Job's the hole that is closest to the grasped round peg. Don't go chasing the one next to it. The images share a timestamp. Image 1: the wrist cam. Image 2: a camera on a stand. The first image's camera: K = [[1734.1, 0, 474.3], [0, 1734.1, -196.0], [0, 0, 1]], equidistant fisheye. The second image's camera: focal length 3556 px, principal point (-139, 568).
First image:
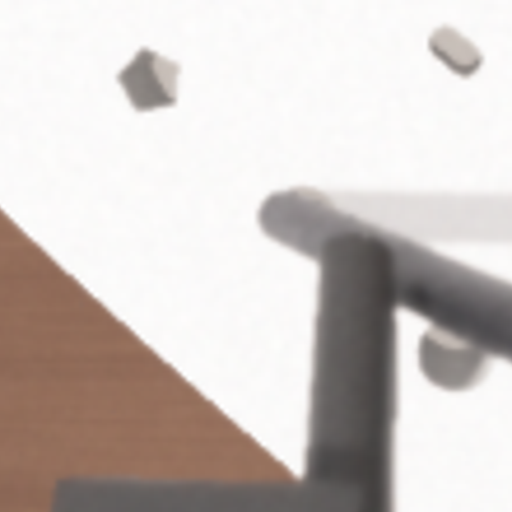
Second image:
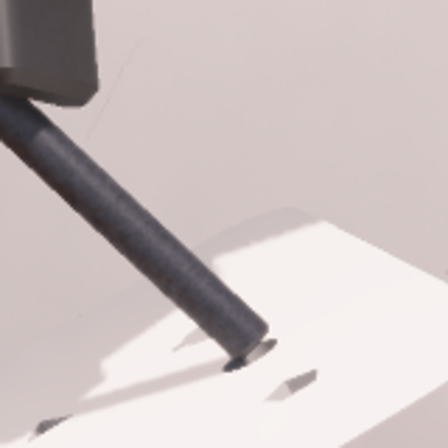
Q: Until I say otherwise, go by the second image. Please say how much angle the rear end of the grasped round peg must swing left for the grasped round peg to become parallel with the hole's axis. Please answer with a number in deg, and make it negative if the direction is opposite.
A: -17
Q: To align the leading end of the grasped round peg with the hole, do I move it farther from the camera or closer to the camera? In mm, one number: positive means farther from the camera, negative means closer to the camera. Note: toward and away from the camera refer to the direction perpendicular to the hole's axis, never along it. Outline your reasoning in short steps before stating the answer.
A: Tip at (255, 346), hole at (249, 355)
Gap along the axis ≈ 0.8 mm
Pushed straight in, it lands at (260, 354)
Its miss has a component of 3.9 px closer to the camera
Scale that way ≈ 2.89 px/mm
Offset = 3.9 / 2.89 = 1.3 mm
Answer: 1.3
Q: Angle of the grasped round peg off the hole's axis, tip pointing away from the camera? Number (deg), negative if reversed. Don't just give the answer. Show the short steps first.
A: If it were straight, the grasped round peg would be seen about 76° from end-on
It's seen about 92° from end-on
Its rear end leans 92 - 76 = 16° farther from the camera, so its tip points closer to the camera
Answer: -16
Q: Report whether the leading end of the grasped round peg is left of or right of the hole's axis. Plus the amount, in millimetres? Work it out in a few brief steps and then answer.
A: Tip at (255, 346), hole at (249, 355)
Gap along the axis ≈ 0.8 mm
Pushed straight in, it lands at (260, 354)
Its miss has a component of 9.8 px right
Scale that way ≈ 11.56 px/mm
Offset = 9.8 / 11.56 = 0.8 mm
Answer: Right, 0.8 mm
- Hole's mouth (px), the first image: (302, 219)
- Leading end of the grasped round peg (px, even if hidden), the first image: (281, 215)
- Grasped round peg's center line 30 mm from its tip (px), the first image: (431, 285)
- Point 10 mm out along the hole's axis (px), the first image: (289, 240)
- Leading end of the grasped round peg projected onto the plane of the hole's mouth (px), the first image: (282, 213)
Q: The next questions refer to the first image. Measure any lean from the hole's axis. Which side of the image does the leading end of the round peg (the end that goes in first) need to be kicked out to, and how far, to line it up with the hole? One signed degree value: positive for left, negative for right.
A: -24°
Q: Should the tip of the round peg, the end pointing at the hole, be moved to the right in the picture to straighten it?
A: Yes
